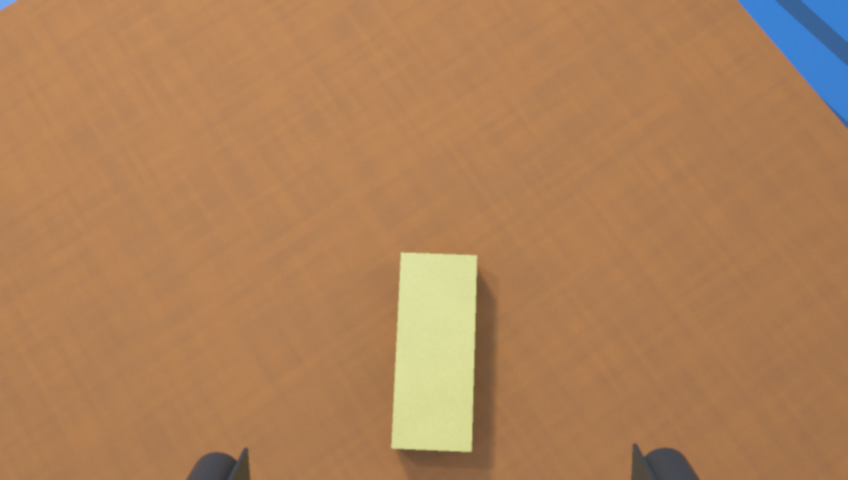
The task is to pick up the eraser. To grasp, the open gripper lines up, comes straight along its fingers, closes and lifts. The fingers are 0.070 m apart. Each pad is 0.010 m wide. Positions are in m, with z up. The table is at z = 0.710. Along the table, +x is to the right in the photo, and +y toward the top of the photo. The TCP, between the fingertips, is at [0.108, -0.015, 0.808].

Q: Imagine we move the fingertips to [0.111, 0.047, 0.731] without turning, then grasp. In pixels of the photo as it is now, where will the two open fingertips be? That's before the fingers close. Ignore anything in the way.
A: [331, 237] and [564, 234]

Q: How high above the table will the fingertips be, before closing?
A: 0.021 m

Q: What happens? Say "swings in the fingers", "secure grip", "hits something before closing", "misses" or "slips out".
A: misses

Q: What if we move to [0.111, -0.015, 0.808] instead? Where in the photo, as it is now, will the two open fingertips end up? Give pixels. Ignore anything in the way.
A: [262, 472] and [643, 468]

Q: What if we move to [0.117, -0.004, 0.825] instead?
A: [278, 406] and [702, 402]

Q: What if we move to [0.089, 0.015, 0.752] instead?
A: [232, 336] and [497, 333]

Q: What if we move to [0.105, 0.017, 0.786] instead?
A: [265, 314] and [583, 310]

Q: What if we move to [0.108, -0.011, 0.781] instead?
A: [280, 441] and [599, 438]

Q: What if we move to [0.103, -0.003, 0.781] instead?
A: [258, 407] and [573, 404]
